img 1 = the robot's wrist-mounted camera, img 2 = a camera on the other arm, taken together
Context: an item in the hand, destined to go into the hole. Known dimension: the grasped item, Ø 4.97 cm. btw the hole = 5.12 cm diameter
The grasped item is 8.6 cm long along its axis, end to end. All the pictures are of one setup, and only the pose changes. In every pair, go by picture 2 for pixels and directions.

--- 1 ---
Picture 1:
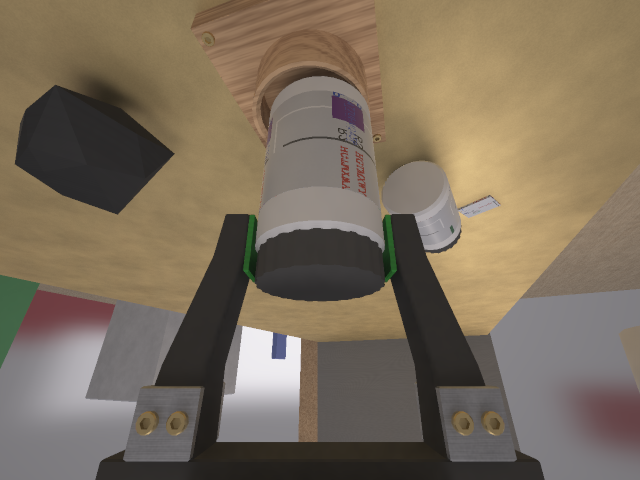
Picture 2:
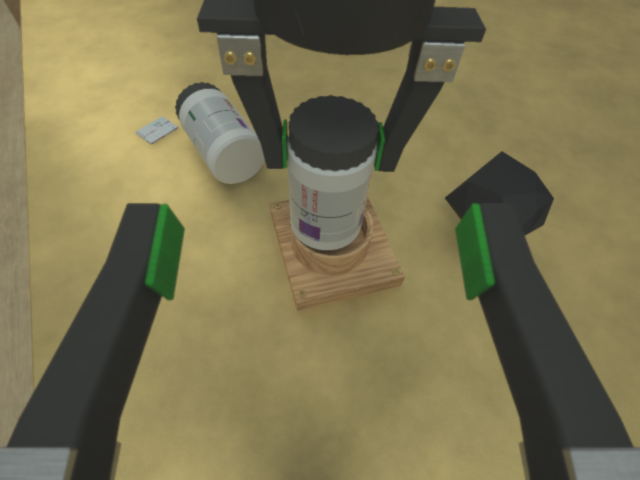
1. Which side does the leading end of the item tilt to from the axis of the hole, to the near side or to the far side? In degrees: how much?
0 deg

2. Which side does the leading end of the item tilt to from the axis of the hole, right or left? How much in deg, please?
0 deg

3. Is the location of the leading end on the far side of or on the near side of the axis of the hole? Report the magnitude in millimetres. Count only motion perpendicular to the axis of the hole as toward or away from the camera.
Near side, 1 mm

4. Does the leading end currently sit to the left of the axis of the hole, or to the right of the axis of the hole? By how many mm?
Left, 4 mm

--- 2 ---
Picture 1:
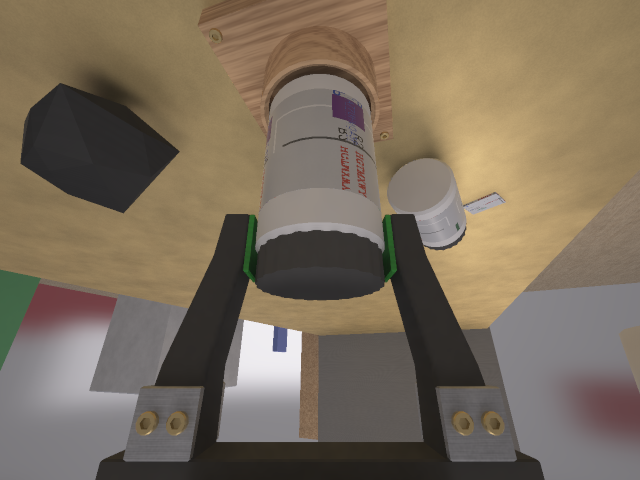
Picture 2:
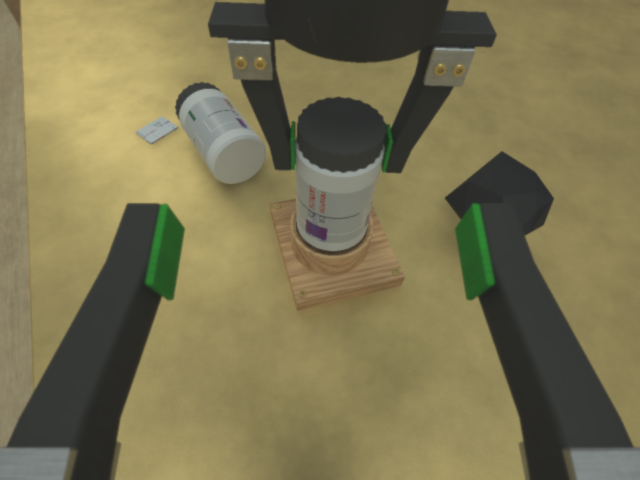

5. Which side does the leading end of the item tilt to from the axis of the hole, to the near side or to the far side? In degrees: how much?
0 deg

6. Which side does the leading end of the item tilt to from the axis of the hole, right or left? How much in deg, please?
0 deg

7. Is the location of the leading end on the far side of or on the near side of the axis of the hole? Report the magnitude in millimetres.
0 mm

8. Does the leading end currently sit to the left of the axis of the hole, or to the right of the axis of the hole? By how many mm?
0 mm

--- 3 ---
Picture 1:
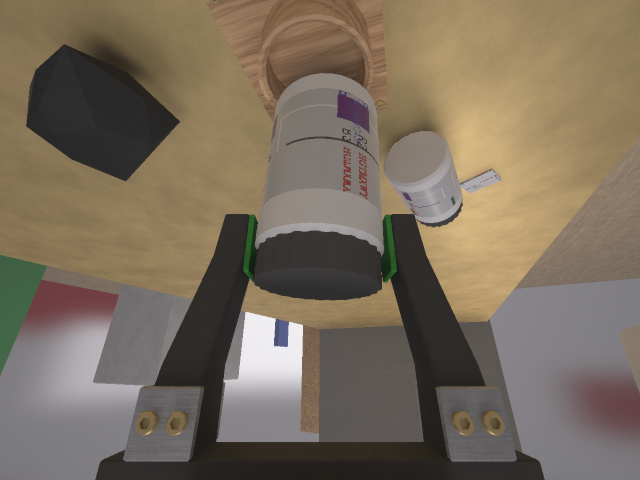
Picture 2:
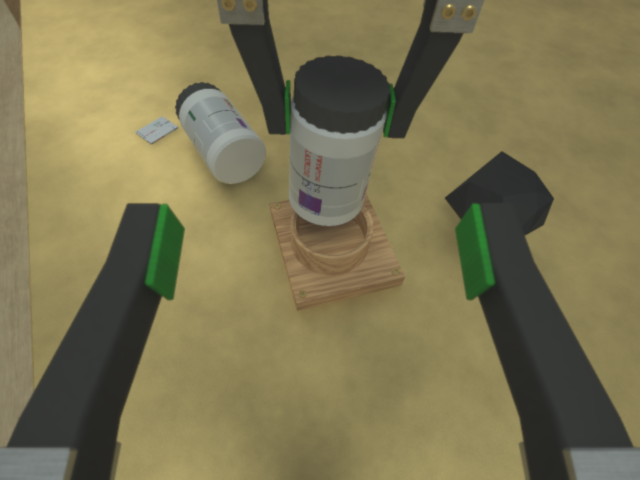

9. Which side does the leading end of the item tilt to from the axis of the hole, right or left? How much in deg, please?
Left, 3 deg

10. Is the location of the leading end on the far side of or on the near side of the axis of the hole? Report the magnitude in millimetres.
Far side, 4 mm

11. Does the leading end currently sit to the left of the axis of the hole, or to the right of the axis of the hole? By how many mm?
Left, 6 mm

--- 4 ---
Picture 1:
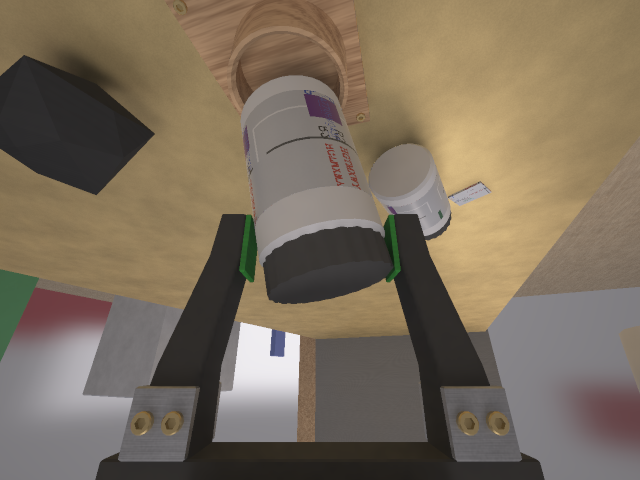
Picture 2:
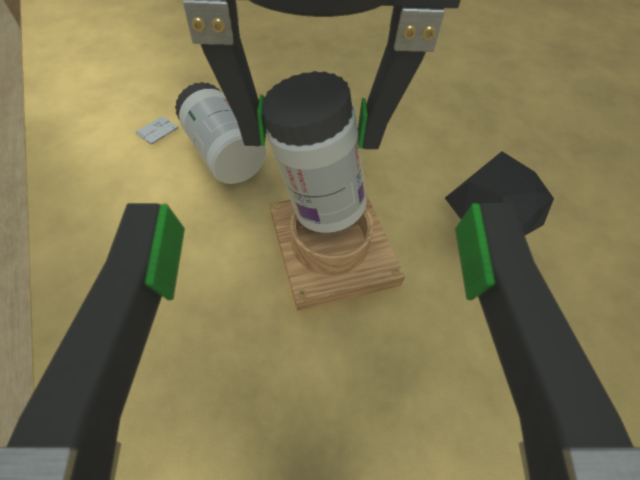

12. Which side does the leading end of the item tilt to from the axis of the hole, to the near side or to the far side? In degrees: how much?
0 deg

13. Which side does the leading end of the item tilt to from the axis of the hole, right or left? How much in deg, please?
Right, 12 deg

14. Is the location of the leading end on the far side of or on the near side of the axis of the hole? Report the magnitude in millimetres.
Far side, 6 mm

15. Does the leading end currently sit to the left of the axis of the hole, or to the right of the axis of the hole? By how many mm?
Left, 2 mm

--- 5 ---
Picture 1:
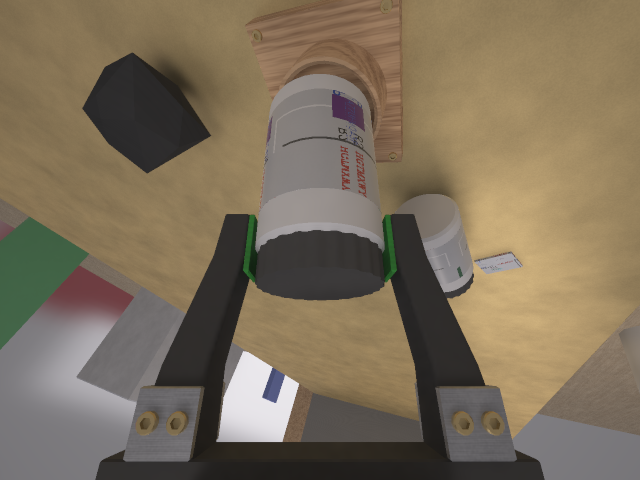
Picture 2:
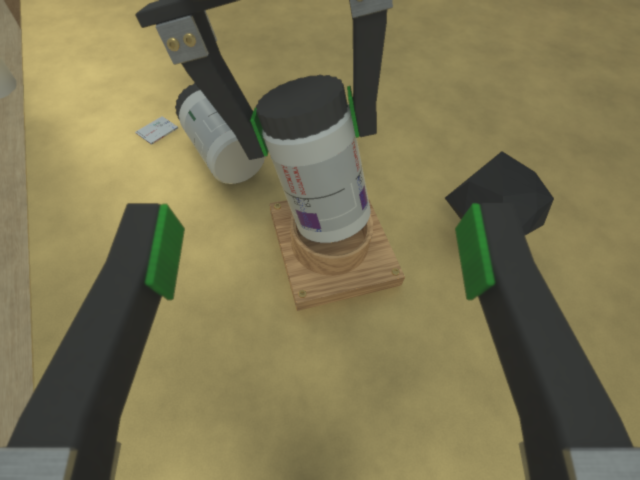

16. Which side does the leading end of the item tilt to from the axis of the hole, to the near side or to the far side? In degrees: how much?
Near side, 10 deg

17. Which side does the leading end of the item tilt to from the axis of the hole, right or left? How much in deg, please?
Right, 17 deg

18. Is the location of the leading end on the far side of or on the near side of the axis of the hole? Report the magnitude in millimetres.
Near side, 7 mm

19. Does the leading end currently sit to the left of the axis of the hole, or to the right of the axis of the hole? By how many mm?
Right, 1 mm

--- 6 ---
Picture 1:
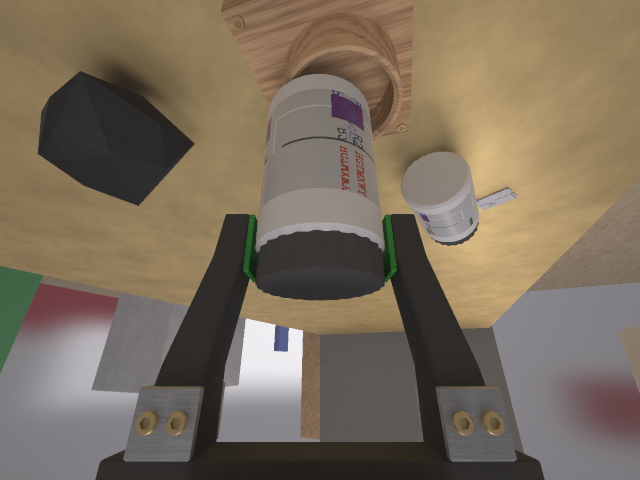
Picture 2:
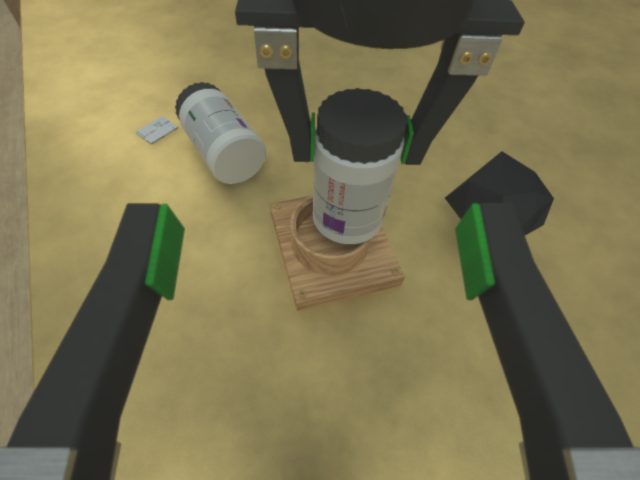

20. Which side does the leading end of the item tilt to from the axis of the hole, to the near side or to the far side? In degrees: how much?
0 deg

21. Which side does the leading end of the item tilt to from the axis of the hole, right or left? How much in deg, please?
0 deg

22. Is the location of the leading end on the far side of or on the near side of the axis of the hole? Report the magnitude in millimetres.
Far side, 5 mm

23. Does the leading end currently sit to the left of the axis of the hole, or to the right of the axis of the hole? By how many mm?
Right, 11 mm
